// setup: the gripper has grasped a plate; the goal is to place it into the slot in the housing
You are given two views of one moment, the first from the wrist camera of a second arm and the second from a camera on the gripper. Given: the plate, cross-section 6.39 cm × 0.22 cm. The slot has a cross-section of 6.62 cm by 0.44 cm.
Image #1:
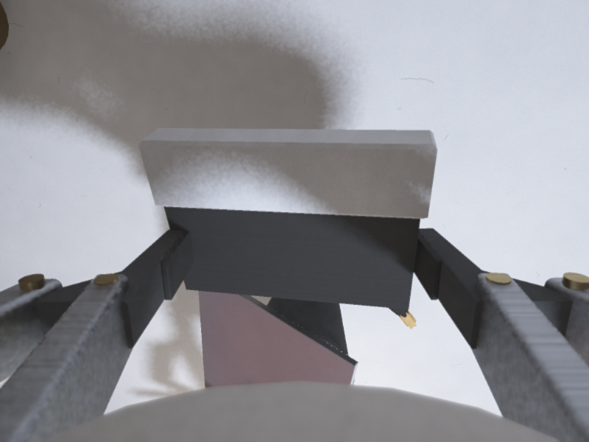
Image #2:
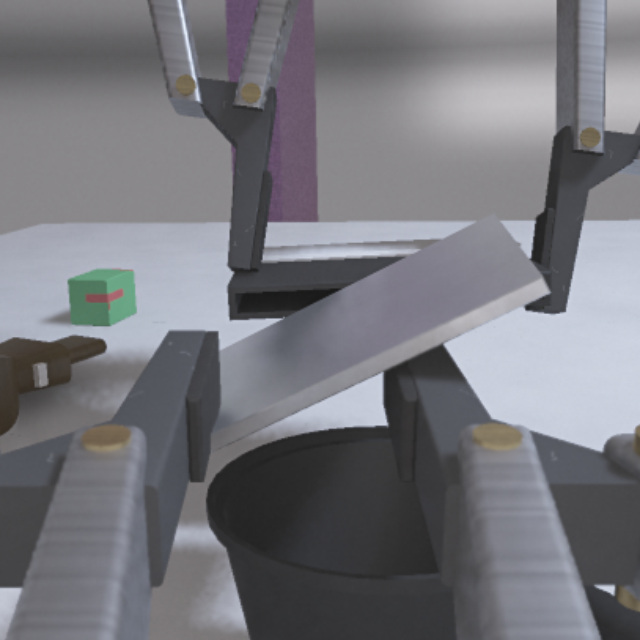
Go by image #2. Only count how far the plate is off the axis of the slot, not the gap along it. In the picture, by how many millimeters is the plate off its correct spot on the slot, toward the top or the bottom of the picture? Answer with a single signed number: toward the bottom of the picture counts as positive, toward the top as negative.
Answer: -3 mm
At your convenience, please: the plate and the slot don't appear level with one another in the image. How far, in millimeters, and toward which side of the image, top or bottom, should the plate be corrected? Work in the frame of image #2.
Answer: Toward the bottom, 3 mm
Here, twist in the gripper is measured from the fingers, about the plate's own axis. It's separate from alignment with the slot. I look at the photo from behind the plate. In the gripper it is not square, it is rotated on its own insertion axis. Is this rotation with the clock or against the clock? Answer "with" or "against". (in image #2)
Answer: against
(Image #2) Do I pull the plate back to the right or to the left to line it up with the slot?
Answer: right
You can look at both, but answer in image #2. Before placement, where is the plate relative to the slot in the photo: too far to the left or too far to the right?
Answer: It's too far to the left.
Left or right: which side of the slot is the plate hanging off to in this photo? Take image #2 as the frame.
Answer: left
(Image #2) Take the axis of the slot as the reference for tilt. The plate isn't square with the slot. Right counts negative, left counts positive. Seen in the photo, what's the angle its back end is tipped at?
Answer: 8°
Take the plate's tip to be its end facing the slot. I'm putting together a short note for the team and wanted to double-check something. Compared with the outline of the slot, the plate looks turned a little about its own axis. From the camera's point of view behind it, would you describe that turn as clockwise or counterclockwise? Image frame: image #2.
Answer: Counterclockwise
